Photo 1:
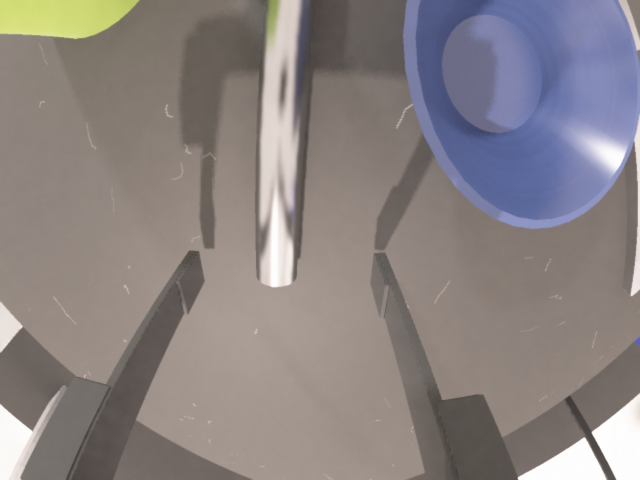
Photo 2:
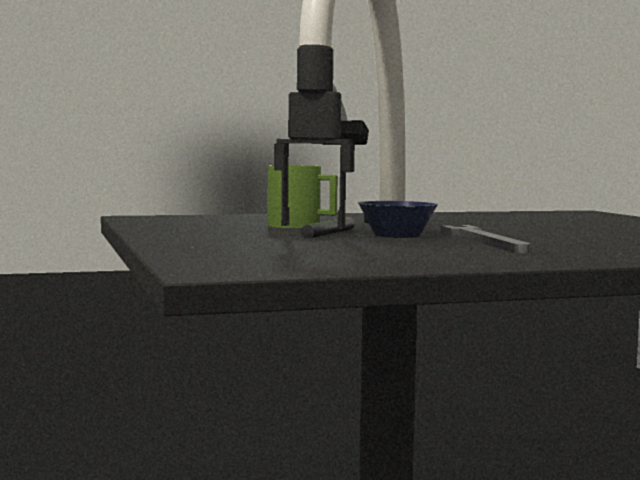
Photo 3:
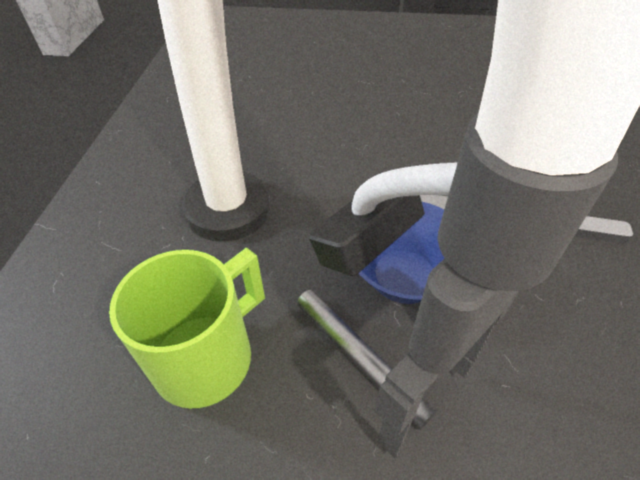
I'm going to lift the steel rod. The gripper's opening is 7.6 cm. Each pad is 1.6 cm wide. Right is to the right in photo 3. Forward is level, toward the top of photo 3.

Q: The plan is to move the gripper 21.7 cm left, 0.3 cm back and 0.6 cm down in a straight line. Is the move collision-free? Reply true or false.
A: false
